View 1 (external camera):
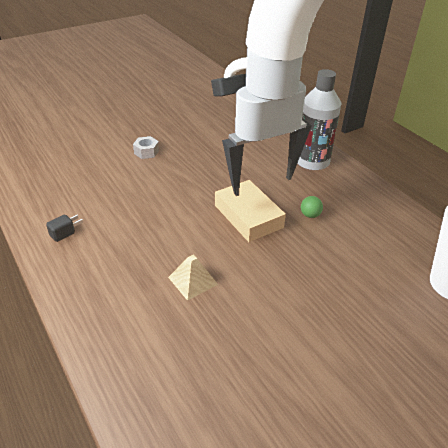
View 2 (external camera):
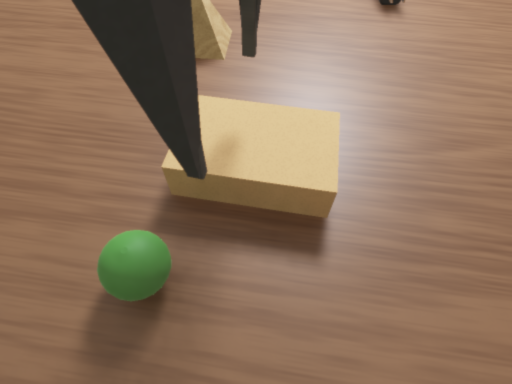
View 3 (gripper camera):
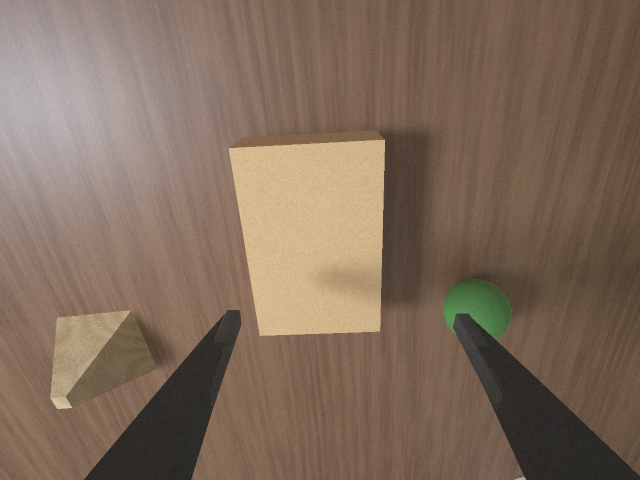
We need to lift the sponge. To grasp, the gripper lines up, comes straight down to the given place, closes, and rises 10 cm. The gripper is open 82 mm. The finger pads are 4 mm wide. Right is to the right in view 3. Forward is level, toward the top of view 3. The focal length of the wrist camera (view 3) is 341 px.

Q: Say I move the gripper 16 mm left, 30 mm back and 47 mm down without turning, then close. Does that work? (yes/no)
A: yes

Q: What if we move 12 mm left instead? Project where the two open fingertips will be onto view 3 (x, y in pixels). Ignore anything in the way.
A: (210, 317) and (422, 320)
